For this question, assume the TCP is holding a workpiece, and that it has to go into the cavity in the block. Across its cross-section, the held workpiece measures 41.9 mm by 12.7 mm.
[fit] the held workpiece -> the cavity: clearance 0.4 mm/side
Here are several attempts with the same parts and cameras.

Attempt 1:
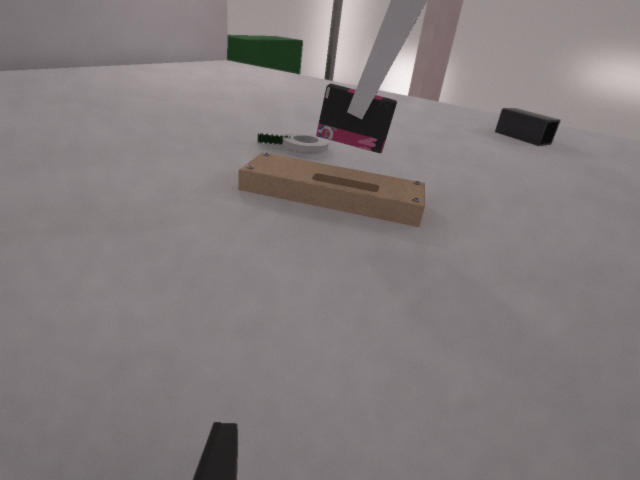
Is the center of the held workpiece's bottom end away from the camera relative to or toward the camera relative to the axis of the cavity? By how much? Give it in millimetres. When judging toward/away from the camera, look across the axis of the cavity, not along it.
Away, 5.5 mm
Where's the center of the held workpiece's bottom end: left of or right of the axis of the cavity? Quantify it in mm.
Left, 1.3 mm
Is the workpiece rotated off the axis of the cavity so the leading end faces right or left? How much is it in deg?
Left, 5.6°
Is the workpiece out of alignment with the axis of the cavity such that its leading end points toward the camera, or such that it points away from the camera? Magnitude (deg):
Away, 0.3°
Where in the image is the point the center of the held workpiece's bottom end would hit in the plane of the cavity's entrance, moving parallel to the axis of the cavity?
x=343, y=179

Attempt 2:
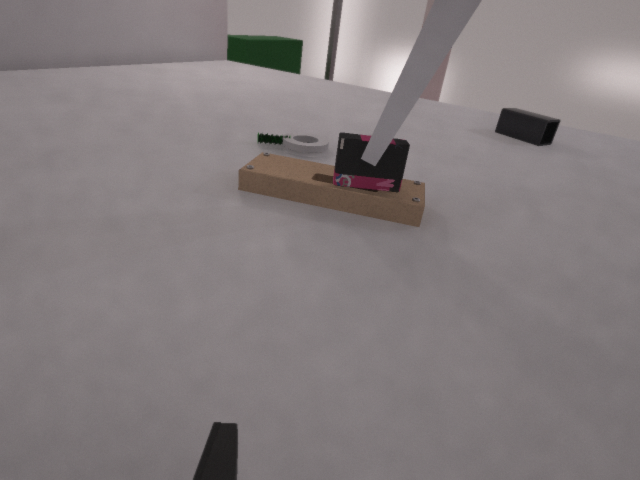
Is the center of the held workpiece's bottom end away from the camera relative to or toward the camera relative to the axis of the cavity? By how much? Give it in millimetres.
Toward, 0.3 mm
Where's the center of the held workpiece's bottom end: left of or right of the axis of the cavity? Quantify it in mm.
Right, 13.0 mm
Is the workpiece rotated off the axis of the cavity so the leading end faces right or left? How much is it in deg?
Right, 0.1°
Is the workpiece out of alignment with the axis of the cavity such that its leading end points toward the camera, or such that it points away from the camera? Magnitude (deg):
0.0°
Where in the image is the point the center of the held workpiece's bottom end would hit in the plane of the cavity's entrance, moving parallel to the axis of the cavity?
x=365, y=185

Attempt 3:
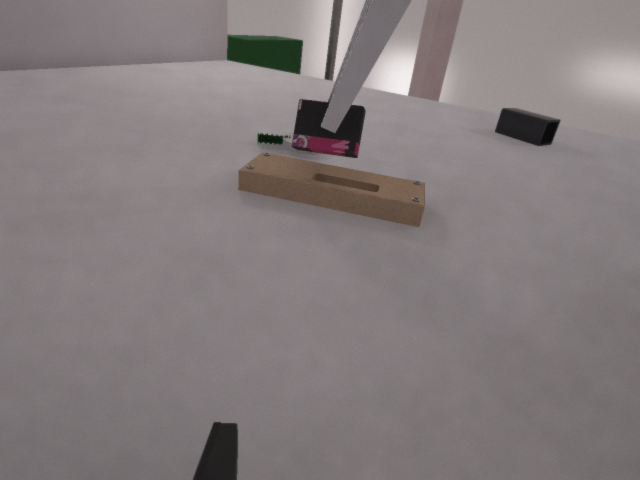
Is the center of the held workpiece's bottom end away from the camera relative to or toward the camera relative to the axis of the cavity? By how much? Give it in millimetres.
Away, 7.8 mm
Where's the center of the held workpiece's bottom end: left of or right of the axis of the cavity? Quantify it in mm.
Left, 15.9 mm
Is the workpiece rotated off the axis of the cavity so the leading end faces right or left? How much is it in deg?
Left, 1.8°
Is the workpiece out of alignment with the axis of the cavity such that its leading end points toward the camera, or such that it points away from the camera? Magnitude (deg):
Toward, 24.6°
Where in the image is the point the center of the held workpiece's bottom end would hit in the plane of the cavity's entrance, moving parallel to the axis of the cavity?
x=321, y=174

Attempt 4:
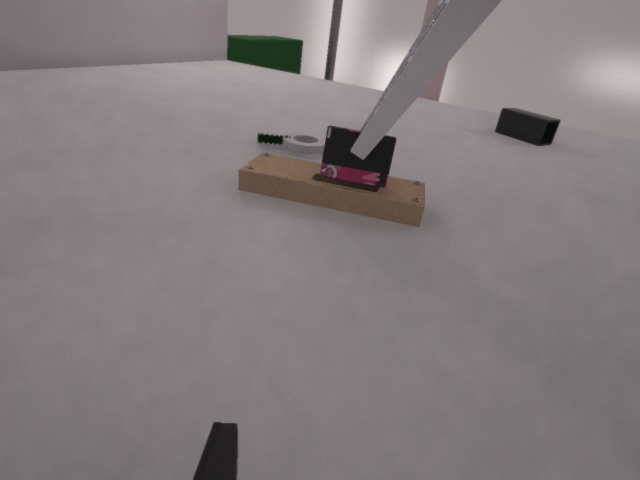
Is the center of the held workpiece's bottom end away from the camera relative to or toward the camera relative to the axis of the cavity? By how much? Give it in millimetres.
Toward, 0.2 mm
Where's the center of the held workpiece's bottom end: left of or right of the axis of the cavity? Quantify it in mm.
Right, 4.3 mm
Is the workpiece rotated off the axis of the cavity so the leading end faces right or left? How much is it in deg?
Left, 1.6°
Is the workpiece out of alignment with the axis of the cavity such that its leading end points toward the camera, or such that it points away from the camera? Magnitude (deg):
Toward, 10.2°
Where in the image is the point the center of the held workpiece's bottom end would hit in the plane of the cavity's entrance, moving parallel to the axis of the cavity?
x=352, y=183

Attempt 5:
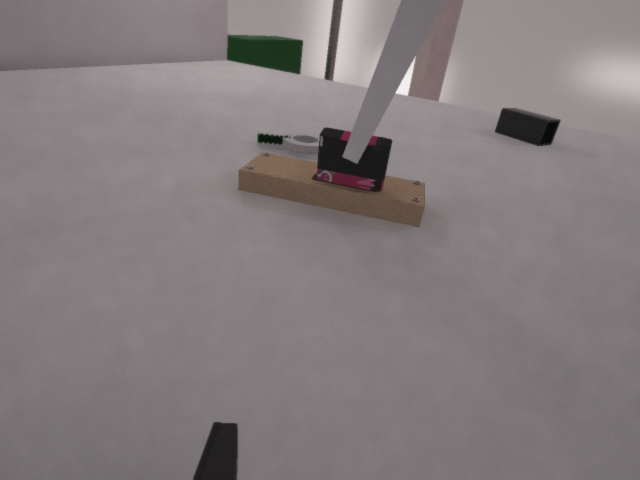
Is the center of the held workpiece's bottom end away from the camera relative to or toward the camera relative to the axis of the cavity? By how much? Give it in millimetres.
Toward, 0.8 mm
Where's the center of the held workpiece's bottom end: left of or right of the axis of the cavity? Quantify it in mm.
Right, 2.6 mm
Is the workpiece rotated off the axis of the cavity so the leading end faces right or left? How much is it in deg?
Right, 1.1°
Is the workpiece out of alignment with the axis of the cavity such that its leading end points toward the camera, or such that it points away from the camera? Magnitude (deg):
Away, 10.7°
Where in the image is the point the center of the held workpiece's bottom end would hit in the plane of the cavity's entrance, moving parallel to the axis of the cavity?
x=349, y=183

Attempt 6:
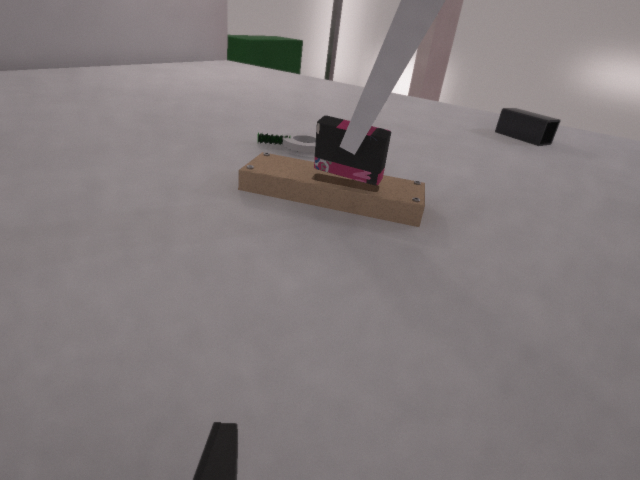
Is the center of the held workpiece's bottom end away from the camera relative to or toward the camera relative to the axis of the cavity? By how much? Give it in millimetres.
Toward, 6.2 mm
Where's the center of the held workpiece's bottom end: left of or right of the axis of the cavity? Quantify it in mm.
Right, 0.6 mm
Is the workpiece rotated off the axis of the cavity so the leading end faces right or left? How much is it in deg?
Right, 1.6°
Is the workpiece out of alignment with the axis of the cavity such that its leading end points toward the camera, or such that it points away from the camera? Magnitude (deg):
Away, 10.0°
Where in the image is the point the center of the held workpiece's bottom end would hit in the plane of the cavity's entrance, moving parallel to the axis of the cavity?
x=345, y=186

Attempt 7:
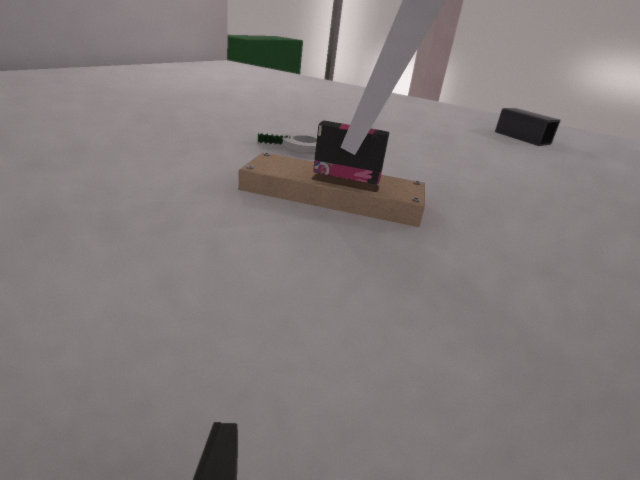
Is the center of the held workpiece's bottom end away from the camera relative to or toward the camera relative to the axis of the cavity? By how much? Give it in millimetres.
0.0 mm
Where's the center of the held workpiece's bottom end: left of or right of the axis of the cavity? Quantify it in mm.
0.0 mm
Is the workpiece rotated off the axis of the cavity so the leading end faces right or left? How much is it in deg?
0.0°
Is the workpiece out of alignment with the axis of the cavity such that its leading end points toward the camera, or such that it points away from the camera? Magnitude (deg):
0.0°
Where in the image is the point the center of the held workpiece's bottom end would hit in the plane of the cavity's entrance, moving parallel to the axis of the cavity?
x=345, y=182

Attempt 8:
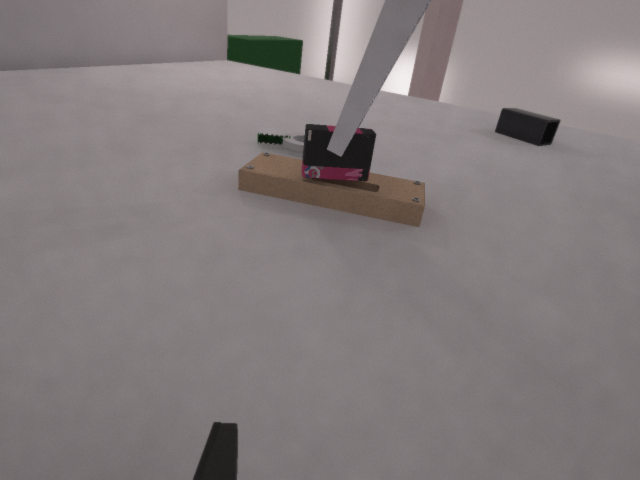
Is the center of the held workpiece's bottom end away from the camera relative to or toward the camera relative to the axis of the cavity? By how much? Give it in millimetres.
Away, 0.4 mm
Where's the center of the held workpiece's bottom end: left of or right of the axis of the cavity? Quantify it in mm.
Left, 7.5 mm
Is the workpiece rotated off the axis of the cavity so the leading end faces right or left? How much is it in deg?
Right, 0.3°
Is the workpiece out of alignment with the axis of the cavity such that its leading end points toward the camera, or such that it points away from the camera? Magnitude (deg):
Away, 0.5°
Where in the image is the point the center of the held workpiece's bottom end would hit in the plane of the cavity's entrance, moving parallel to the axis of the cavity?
x=333, y=180
